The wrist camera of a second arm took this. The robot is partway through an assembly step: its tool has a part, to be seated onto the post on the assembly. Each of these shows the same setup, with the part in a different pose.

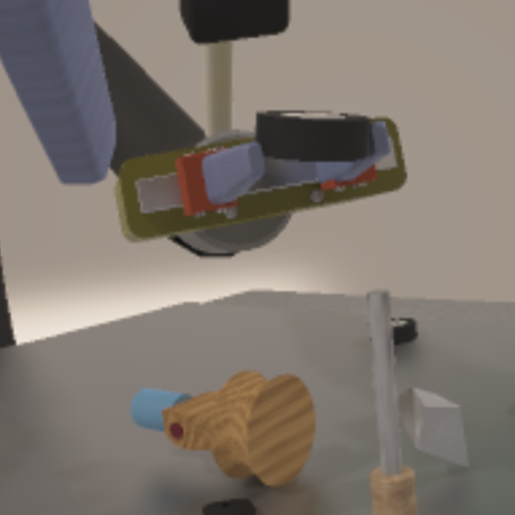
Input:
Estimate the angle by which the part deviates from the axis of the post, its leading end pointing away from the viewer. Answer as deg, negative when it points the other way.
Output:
+6

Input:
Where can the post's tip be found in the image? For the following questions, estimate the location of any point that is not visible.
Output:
(377, 292)

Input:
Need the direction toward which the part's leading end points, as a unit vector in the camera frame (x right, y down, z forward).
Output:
[-0.05, 0.98, 0.18]

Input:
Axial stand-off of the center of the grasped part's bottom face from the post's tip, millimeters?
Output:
44.2 mm

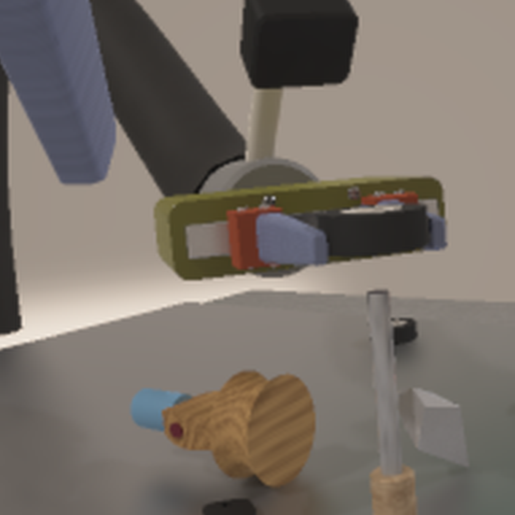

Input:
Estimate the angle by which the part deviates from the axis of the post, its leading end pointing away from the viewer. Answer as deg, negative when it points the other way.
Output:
0

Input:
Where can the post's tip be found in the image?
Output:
(377, 292)

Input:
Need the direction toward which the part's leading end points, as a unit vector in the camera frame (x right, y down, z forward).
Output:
[0.08, 0.99, 0.09]

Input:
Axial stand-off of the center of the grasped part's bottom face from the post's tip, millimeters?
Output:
13.8 mm

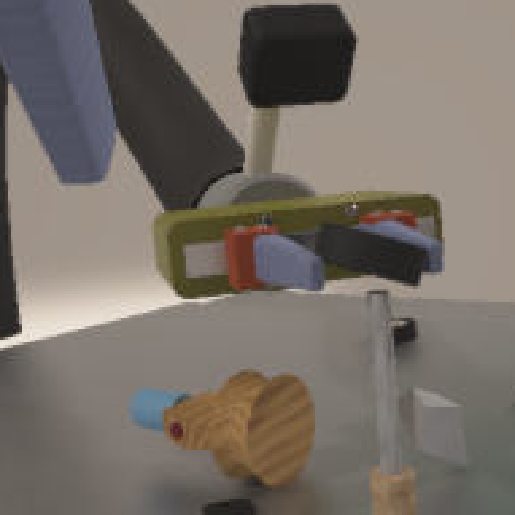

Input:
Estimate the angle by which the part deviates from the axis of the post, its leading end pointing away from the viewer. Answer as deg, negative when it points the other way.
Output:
-9

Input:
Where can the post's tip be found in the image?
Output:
(377, 292)

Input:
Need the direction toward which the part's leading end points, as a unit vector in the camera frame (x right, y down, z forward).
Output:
[-0.26, 0.96, -0.06]

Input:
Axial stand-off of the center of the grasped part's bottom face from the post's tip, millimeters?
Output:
6.2 mm
